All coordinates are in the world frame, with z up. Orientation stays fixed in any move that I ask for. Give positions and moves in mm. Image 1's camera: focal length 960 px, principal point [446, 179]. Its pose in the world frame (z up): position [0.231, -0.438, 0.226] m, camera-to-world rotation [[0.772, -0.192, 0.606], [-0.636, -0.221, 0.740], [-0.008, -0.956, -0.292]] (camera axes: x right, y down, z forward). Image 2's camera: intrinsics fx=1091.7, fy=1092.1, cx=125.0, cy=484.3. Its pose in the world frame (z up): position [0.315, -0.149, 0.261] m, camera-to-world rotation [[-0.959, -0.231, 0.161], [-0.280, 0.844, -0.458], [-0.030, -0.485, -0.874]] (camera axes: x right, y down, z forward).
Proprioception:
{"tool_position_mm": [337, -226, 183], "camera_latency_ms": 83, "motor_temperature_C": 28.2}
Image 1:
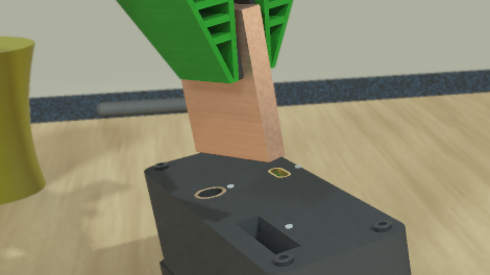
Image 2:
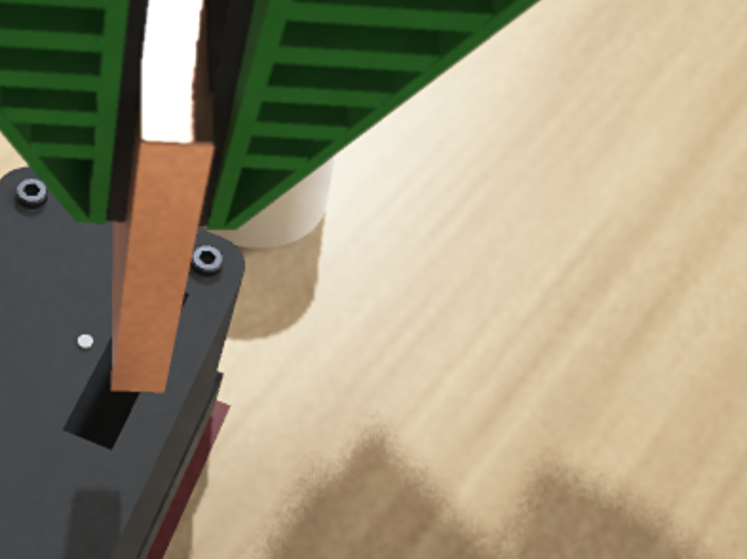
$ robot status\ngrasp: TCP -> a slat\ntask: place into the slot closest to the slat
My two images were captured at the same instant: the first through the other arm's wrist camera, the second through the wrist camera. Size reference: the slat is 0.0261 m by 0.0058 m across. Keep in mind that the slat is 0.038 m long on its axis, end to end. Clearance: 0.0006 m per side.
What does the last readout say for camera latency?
83 ms

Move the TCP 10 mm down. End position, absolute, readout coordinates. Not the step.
[337, -226, 173]

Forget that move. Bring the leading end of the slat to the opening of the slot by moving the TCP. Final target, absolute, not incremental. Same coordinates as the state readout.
[340, -231, 162]
